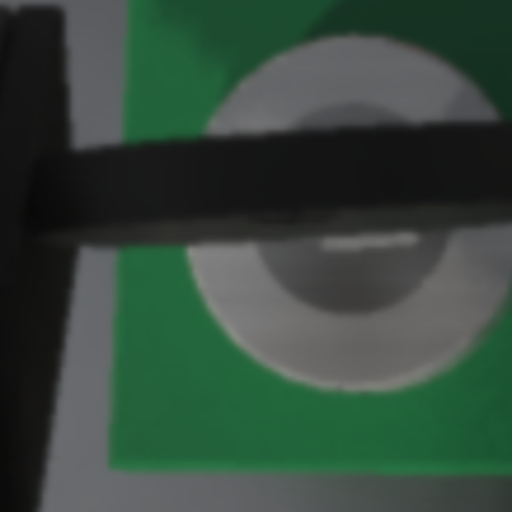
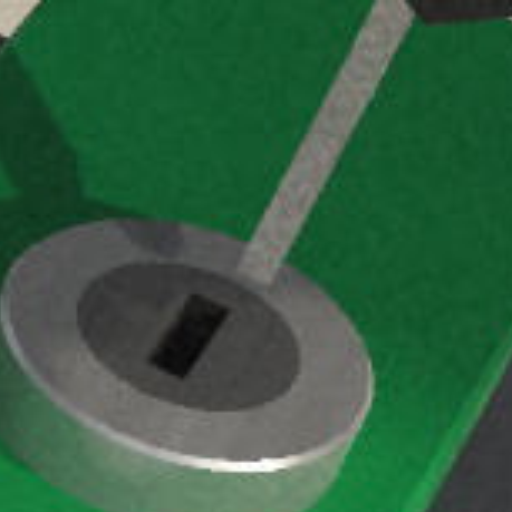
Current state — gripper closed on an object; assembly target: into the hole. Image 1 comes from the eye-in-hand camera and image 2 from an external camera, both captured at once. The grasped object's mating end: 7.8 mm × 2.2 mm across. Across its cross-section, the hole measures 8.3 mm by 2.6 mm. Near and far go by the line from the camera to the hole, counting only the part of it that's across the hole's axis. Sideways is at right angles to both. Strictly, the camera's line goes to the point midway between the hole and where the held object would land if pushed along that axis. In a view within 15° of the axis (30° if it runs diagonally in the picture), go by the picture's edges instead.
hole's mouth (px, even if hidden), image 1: (351, 207)
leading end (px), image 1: (358, 230)
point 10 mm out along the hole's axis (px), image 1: (321, 191)
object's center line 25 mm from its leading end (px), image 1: (331, 208)
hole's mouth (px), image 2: (188, 335)
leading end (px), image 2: (256, 271)
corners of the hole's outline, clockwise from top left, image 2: (192, 292), (231, 310), (183, 380), (143, 362)
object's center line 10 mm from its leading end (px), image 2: (331, 130)
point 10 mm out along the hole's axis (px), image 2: (245, 205)
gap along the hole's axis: 5 mm
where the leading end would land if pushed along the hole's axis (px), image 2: (226, 337)
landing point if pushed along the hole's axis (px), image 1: (372, 237)
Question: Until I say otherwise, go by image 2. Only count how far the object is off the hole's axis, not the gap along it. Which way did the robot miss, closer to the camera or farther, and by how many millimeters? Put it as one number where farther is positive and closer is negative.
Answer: +1 mm
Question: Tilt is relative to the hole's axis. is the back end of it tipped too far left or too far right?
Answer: right
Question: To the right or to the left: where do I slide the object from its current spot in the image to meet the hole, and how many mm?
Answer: To the left, 2 mm
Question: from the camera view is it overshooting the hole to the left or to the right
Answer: to the right
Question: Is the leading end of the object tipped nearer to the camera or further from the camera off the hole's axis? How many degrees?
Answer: nearer, 7 degrees
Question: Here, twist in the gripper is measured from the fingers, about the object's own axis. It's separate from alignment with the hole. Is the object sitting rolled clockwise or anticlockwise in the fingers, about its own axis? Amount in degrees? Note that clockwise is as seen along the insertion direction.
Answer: anticlockwise, 4 degrees
